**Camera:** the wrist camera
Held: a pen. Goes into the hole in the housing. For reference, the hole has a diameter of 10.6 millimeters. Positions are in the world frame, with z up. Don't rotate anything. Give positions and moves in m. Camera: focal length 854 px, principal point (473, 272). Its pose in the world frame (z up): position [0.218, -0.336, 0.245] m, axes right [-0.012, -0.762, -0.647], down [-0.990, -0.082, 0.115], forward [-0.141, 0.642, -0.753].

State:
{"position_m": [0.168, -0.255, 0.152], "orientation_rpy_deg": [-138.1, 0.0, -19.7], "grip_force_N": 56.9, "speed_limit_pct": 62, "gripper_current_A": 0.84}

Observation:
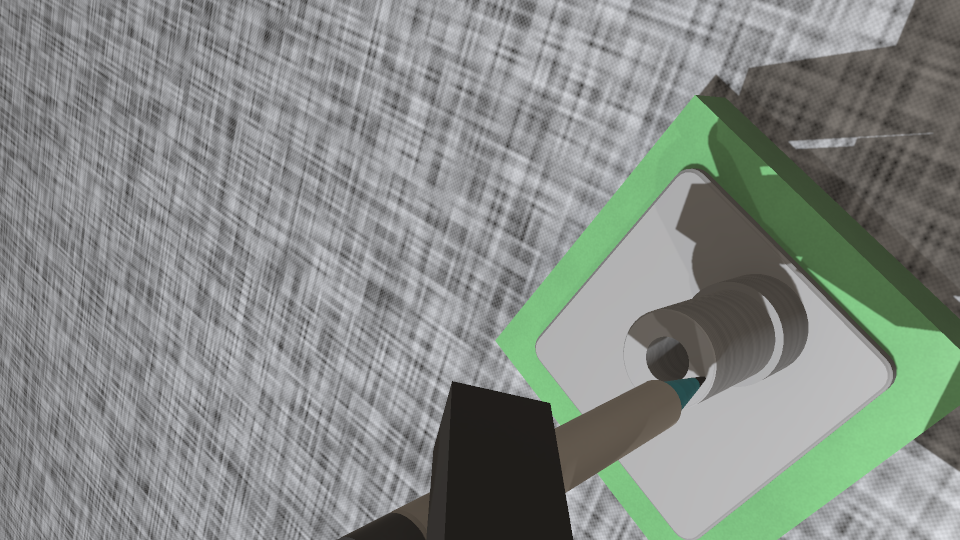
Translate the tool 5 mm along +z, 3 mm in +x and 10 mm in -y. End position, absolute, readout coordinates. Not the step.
[0.171, -0.265, 0.157]
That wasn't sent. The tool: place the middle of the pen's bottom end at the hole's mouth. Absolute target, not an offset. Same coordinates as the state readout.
[0.171, -0.246, 0.152]
